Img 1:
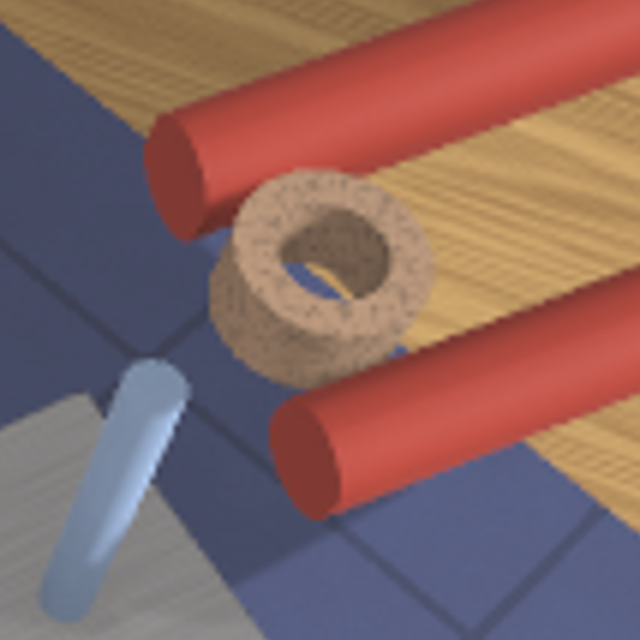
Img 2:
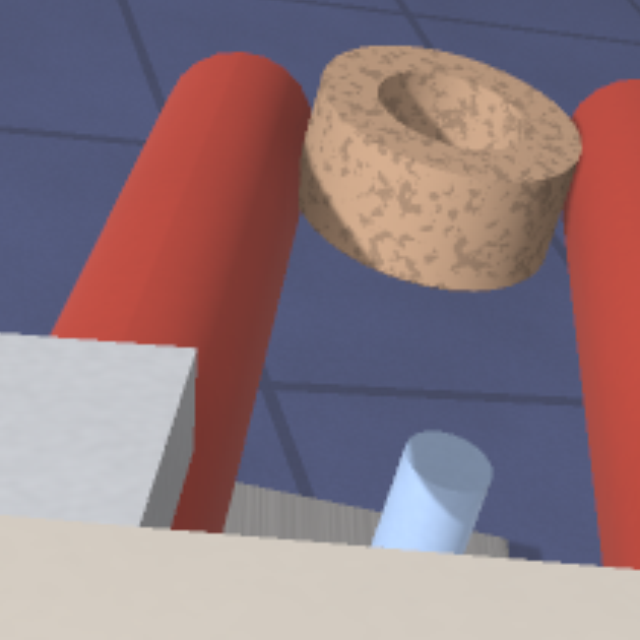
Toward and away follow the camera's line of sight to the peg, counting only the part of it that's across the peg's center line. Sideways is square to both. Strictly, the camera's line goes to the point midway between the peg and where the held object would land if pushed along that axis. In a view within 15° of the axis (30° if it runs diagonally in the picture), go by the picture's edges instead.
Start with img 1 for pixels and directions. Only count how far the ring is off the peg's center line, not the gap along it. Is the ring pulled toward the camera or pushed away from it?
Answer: pulled
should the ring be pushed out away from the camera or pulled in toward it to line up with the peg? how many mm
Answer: pushed out away from the camera, 2 mm
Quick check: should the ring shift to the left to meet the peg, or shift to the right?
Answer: It should shift to the left.
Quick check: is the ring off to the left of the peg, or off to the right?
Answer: It's off to the right.
